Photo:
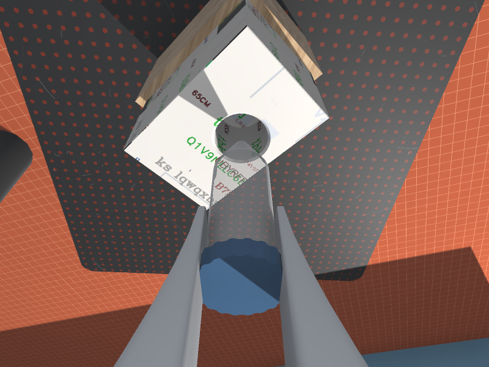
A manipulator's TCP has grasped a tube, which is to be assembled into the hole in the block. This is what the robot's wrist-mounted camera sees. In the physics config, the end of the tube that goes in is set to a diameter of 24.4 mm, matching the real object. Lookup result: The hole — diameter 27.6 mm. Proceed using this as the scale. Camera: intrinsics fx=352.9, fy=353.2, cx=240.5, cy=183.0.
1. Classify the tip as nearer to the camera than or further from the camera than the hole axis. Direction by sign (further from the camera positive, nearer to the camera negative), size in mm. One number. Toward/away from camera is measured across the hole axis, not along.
-2
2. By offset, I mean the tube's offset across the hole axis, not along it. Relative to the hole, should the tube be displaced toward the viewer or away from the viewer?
Away from the viewer
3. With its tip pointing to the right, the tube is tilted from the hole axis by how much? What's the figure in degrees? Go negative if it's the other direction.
0
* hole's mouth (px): (241,139)
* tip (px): (241,145)
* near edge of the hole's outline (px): (241,114)
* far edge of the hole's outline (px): (241,161)
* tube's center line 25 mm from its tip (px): (241,176)
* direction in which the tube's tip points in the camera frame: [0.00, -0.62, 0.79]
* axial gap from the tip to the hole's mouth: 9 mm
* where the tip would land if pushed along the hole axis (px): (241,136)
